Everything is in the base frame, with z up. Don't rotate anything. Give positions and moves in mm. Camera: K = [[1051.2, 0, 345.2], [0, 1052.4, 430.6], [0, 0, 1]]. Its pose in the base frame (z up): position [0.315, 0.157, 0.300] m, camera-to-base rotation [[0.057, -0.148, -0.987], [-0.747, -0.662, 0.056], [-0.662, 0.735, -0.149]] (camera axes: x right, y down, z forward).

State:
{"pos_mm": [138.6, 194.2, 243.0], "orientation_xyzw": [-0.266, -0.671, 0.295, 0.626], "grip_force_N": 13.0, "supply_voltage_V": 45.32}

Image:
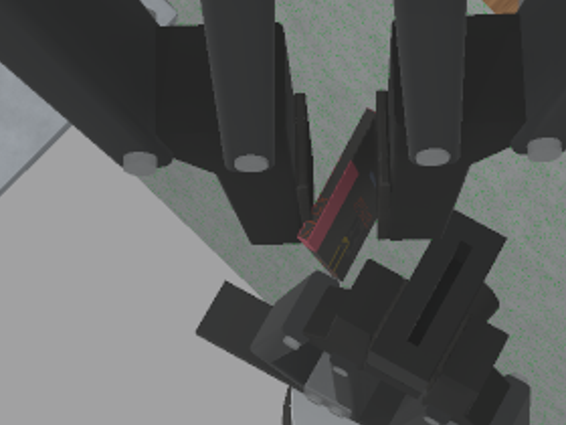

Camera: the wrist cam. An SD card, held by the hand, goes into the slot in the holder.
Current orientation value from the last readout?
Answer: [-0.266, -0.671, 0.295, 0.626]
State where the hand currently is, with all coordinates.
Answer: [138.6, 194.2, 243.0]
